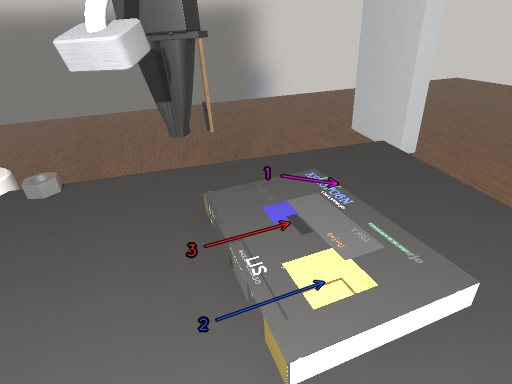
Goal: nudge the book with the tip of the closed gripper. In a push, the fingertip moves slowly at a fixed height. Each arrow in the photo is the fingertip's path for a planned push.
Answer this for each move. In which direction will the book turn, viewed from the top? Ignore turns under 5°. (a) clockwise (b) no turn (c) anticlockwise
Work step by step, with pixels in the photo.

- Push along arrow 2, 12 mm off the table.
Center of mass: (306, 236)
Path: (216, 319) to (323, 282)
Looking along the push, its line passes 54 mm right of the center of mass.
Pushing on the right turns it counterclockwise.
Answer: c
